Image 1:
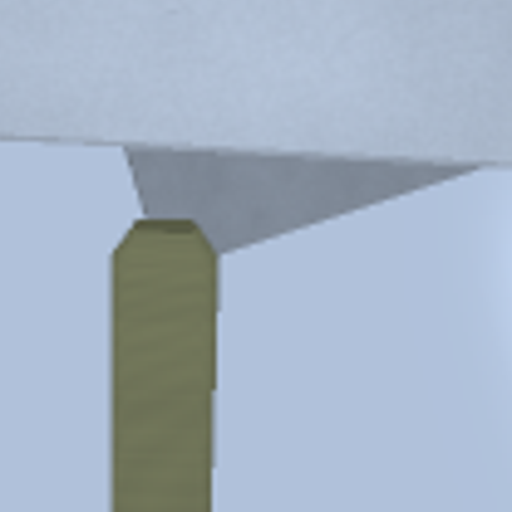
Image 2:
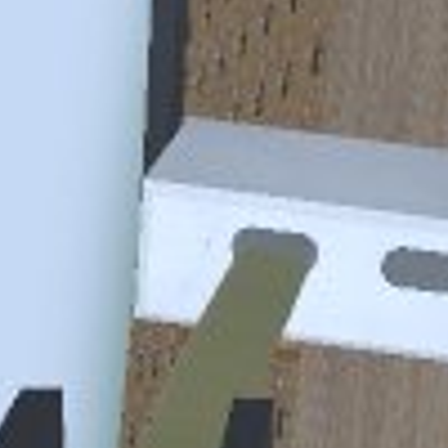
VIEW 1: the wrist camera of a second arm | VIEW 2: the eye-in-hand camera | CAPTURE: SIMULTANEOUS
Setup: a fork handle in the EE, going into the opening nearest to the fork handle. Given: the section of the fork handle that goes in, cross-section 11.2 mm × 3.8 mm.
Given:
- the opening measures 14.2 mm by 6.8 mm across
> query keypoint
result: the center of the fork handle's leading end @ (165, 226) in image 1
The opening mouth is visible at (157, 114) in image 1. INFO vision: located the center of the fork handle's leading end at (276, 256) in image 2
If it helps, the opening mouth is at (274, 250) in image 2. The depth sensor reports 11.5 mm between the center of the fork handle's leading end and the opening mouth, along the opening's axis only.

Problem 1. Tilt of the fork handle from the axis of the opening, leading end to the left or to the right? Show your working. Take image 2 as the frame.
Leading end at (276, 256)
50 mm back along its center line: (215, 380)
If it were straight, that would be at (230, 382)
The difference has a component of 15.5 px to the left
At about 8.14 px/mm, that's 15.5 / 8.14 = 1.9 mm
Its back end leans asin(1.9 / 50) = 2° that way, so its leading end points to the right
So: right
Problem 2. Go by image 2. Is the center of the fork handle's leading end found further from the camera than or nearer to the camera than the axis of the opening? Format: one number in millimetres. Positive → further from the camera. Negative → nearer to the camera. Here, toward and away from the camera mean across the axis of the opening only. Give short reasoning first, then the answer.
Image 2: leading end at (276, 256), opening at (274, 250)
Image 1: leading end at (165, 226), opening at (157, 114)
Let g be the gap along the axis, d the offset away from image 2's camera, and s the offset to the right in image 2
s ≈ 0.5 mm
In image 2 it looks 0.8 mm out along the axis: 0.32 g + 0.95 d = 0.8
In image 1 it looks 11.4 mm out along the axis: 0.85 g - 0.52 d - 0.01 s = 11.4
Solving: g = 11.6 mm, d = -3.0 mm
So: -3.0
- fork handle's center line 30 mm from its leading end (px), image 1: (161, 453)
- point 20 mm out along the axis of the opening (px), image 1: (162, 276)
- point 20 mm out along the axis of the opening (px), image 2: (259, 291)
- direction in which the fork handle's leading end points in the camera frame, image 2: [0.15, -0.42, 0.89]
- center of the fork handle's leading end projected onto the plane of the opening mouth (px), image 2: (284, 234)
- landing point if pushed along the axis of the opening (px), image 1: (162, 130)
